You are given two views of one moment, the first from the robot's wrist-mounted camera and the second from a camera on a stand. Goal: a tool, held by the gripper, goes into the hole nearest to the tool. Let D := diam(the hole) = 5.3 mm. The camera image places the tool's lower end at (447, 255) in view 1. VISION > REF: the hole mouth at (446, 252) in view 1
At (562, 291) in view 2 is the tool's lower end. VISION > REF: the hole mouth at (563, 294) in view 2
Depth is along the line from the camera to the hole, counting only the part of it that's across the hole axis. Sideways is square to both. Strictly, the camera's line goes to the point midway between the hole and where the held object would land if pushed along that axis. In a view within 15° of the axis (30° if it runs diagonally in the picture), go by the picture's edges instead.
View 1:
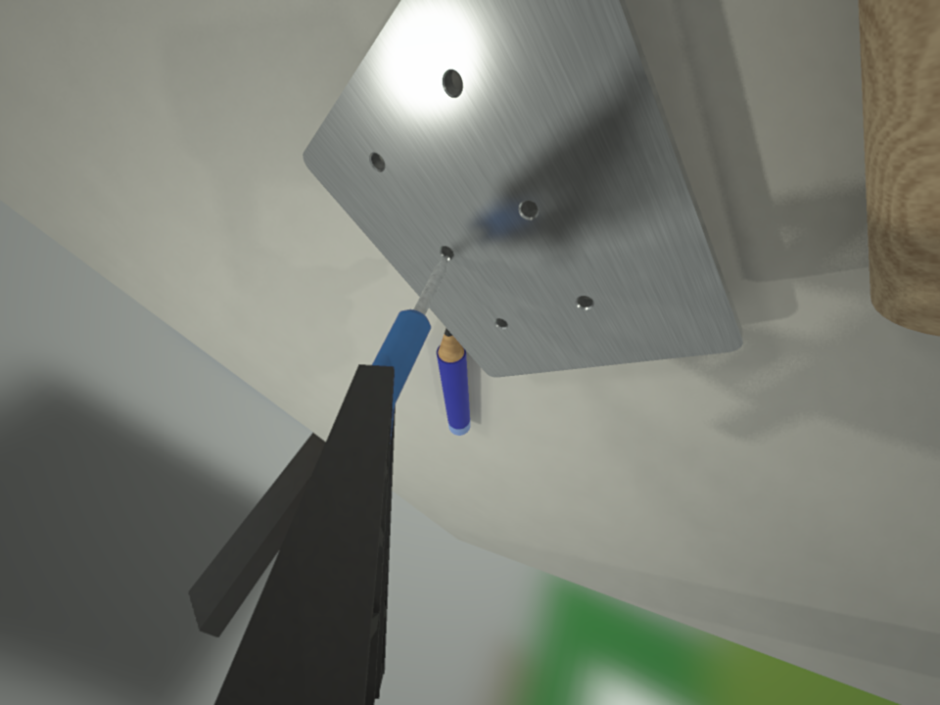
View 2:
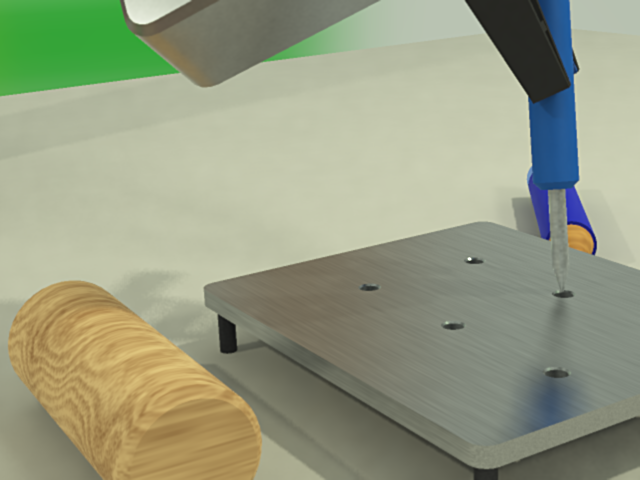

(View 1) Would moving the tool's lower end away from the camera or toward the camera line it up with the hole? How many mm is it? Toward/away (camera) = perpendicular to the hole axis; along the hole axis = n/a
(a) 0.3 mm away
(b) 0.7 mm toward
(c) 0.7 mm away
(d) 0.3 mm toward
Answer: b

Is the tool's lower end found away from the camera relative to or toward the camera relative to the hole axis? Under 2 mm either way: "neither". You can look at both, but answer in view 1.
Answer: neither

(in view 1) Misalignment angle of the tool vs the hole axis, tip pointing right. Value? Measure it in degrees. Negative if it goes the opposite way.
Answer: -10

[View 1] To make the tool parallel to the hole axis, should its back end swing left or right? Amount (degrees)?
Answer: left, 10°

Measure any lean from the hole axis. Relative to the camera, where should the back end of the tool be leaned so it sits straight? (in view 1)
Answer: Toward the camera

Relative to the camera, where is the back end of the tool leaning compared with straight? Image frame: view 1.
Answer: Away from the camera

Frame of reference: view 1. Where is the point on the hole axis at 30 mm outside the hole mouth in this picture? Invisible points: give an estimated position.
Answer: (404, 305)

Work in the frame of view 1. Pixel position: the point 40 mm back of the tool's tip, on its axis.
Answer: (401, 347)

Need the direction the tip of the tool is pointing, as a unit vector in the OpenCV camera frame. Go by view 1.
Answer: [0.36, -0.85, 0.38]

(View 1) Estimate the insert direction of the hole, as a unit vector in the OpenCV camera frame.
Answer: [0.43, -0.71, 0.56]

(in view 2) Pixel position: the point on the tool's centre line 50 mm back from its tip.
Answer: (551, 103)

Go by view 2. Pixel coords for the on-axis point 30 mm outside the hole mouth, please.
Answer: (565, 184)

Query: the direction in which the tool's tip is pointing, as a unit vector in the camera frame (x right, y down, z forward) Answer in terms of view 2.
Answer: [0.07, 1.00, 0.07]

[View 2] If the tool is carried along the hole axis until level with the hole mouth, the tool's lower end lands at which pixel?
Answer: (562, 292)

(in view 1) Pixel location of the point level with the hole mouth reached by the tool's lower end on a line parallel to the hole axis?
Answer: (447, 255)

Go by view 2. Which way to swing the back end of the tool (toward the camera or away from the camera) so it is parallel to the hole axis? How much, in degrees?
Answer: toward, 13°
